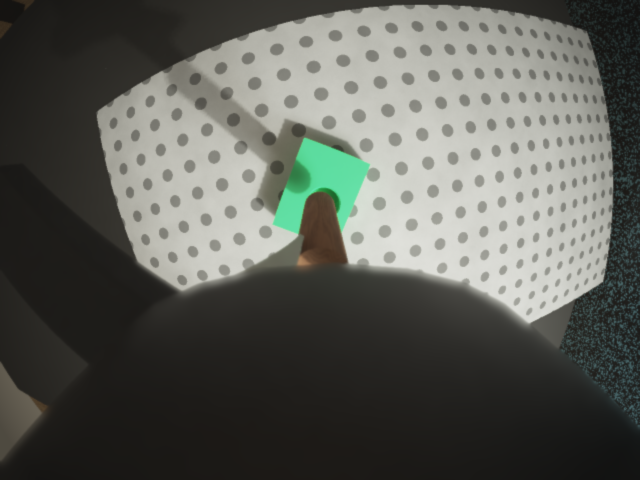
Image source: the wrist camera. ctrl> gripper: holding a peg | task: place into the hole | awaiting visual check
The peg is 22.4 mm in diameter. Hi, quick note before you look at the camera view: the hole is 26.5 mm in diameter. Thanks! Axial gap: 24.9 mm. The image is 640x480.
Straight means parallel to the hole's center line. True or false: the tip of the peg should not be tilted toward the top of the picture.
True
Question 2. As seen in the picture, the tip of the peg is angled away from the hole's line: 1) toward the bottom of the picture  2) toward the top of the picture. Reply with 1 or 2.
2
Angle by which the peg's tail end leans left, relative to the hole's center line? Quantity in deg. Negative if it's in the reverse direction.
0
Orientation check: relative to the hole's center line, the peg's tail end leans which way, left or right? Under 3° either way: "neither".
neither
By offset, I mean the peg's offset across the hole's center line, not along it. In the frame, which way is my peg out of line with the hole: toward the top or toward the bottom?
top
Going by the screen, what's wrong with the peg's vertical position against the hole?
It's high
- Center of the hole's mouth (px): [323, 203]
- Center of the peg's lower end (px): [319, 206]
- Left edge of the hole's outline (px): [307, 203]
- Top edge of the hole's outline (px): [323, 187]
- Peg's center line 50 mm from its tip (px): [319, 227]
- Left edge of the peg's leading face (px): [304, 206]
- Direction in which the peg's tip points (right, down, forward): [-0.01, -0.36, 0.93]
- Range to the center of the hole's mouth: 22.4 cm
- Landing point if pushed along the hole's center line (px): [319, 201]
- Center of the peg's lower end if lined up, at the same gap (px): [324, 209]
